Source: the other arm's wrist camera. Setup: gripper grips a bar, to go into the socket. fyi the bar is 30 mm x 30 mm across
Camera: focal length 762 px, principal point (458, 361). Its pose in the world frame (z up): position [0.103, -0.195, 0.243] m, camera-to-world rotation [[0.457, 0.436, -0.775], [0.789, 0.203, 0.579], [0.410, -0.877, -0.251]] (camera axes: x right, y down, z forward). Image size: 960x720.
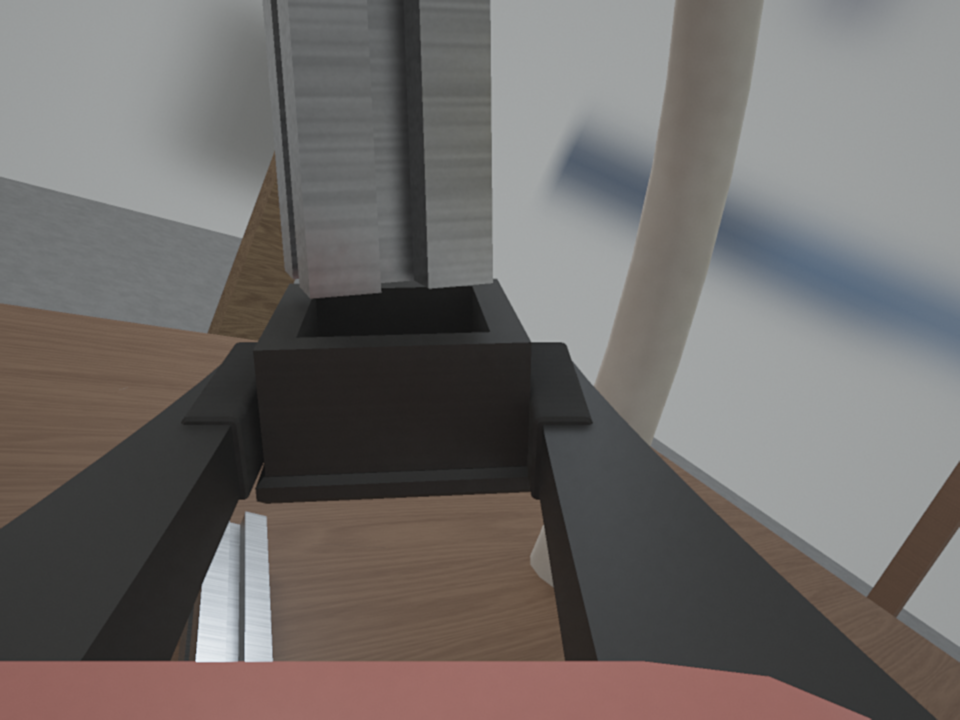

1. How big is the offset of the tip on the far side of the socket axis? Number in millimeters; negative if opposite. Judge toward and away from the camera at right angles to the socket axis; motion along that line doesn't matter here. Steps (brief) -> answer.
Tip at (382, 276), socket at (394, 308)
Gap along the axis ≈ 5.4 mm
Pushed straight in, it lands at (383, 305)
Its miss has a component of 3.3 px away from the camera
Scale that way ≈ 1.51 px/mm
Offset = 3.3 / 1.51 = 2.2 mm
Final answer: 2.2

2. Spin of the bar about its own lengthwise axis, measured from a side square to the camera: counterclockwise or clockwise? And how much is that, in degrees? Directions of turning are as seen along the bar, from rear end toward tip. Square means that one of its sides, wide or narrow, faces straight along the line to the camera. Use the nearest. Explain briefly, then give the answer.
Across its tip, its midline runs from (296, 282) to (462, 270)
Square to the camera, that would run from (295, 279) to (466, 273)
So it's rolled about 14° counterclockwise
Final answer: counterclockwise, 14°

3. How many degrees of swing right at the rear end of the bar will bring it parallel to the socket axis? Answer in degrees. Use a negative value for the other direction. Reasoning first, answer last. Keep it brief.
Tip at (382, 276)
30 mm back along its center line: (373, 96)
If it were straight, that would be at (374, 96)
The difference has a component of 1.6 px left
At about 6.12 px/mm, that's 1.6 / 6.12 = 0.3 mm
Its rear end leans asin(0.3 / 30) = 1° that way, so its tip points right
Final answer: 1

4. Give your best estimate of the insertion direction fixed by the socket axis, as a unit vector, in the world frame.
[0.15, 0.39, -0.91]

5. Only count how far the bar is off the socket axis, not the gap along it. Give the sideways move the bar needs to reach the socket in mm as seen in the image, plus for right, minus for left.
+1.9 mm

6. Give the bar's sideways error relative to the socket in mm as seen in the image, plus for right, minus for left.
-1.9 mm

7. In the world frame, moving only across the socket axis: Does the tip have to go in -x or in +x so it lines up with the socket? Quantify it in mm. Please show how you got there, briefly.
Move right ≈ 1.9 mm, along [0.37, 0.83, 0.42]
Move away from the camera ≈ -2.2 mm, along [-0.92, 0.40, 0.02]
x: 1.9 × 0.37 + -2.2 × -0.92 = 2.7 mm
Final answer: +x, 2.7 mm

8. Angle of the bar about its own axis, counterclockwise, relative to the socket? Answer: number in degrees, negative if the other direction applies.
15

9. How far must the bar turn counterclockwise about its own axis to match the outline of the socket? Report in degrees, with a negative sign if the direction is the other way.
-15

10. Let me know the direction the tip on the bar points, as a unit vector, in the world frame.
[0.22, 0.37, -0.90]

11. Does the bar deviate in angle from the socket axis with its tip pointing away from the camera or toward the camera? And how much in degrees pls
toward, 4°

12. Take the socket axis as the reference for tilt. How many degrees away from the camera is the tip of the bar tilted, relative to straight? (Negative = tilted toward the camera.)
-4°

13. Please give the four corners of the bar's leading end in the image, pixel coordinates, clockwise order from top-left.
(284, 270), (436, 259), (493, 283), (310, 298)

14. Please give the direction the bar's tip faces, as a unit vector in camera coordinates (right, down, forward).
[0.02, 0.96, 0.27]

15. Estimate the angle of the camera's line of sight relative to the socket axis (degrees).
74°

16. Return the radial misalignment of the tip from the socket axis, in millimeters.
2.9 mm
